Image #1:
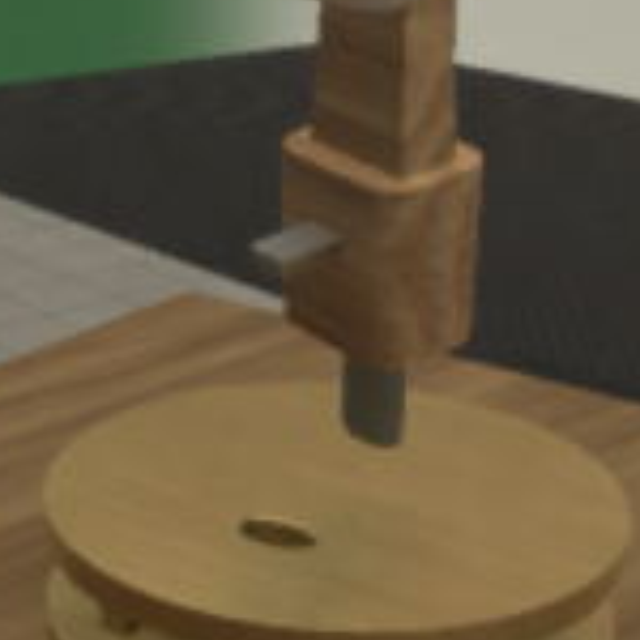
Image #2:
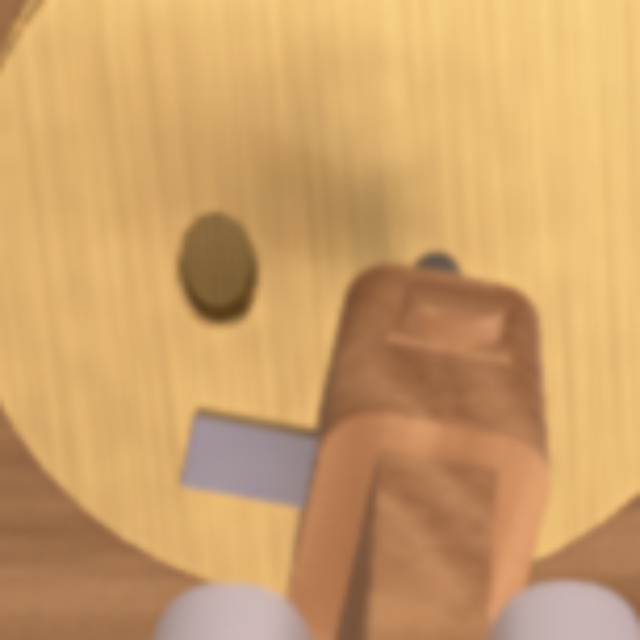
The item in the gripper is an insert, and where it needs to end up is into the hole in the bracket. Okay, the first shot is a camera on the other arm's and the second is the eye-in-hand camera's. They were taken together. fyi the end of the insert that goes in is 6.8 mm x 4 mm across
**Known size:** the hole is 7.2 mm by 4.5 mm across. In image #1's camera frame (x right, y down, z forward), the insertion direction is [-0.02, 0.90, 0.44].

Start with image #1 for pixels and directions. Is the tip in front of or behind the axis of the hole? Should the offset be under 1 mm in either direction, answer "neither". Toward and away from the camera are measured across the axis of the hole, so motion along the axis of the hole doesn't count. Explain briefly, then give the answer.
Image #1: tip at [371, 430], hole at [276, 531]
Image #2: tip at [429, 298], hole at [217, 271]
Let g be the gap along the axis, d the offset away from image #1's camera, and s the offset to the right in image #1
s ≈ 7.7 mm
In image #1 it looks 9.2 mm out along the axis: 0.9 g + 0.44 d - 0.01 s = 9.2
In image #2 it looks 12.5 mm across the axis (right is positive): 0.84 d + 0.54 s = 12.5
Solving: g = 5.5 mm, d = 9.9 mm
=> Behind
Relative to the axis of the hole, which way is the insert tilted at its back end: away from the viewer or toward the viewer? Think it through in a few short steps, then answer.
If it were straight, the insert would be seen about 67° from end-on
It's seen about 57° from end-on
Its back end leans 67 - 57 = 10° toward the viewer, so its tip points away from the viewer
=> Toward
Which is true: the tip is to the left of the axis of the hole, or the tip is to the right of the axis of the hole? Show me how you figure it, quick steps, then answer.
Tip at [371, 430], hole at [276, 531]
Gap along the axis ≈ 5.5 mm
Pushed straight in, it lands at [368, 486]
Its miss has a component of 88.8 px to the right
Scale that way ≈ 11.57 px/mm
Offset = 88.8 / 11.57 = 7.7 mm
=> Right
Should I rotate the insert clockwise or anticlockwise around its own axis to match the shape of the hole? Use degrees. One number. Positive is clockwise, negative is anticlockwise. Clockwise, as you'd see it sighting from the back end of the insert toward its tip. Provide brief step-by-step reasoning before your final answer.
Across its tip, its midline runs from [354, 438] to [388, 422]
Matched to the hole, that would run from [359, 440] to [383, 420]
So it's rolled about 16° clockwise
=> -16
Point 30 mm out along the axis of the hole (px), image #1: [291, 176]
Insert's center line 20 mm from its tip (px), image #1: [379, 221]
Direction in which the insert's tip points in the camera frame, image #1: [0.03, 0.81, 0.59]
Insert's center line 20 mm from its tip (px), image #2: [419, 482]
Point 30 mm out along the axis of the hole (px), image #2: [236, 510]
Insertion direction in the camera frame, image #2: [-0.19, -0.20, 0.96]
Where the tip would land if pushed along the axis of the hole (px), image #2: [417, 265]
